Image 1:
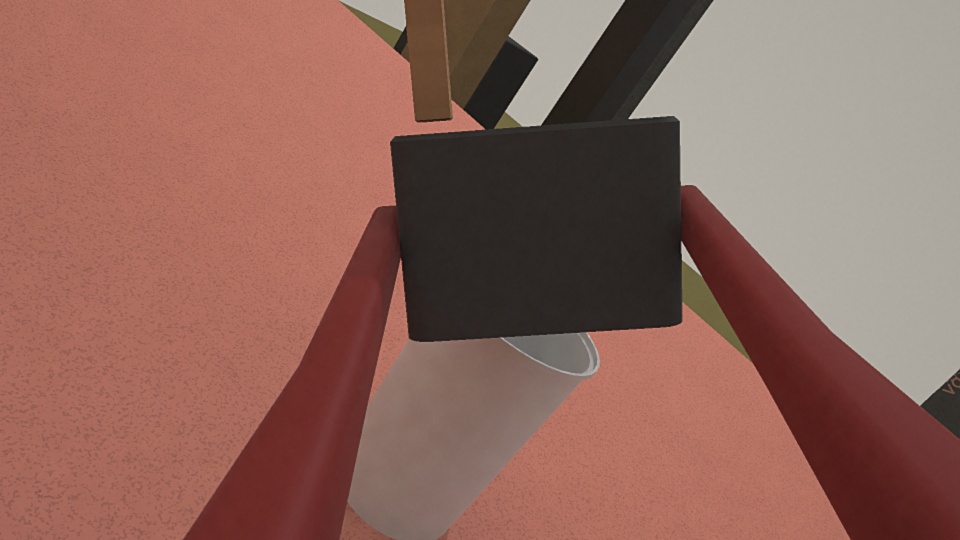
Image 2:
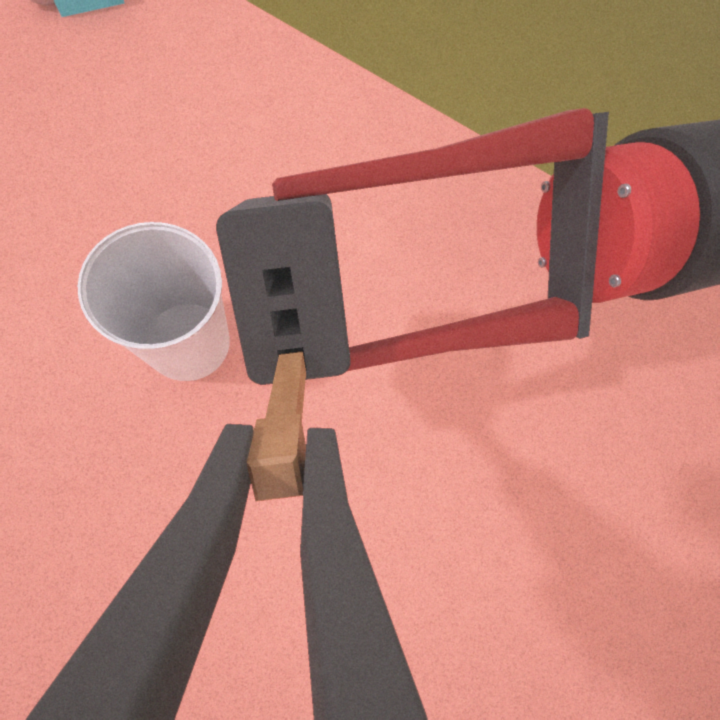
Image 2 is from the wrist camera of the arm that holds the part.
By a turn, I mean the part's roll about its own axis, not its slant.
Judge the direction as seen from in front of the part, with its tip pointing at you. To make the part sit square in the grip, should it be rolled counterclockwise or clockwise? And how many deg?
counterclockwise, 11 degrees
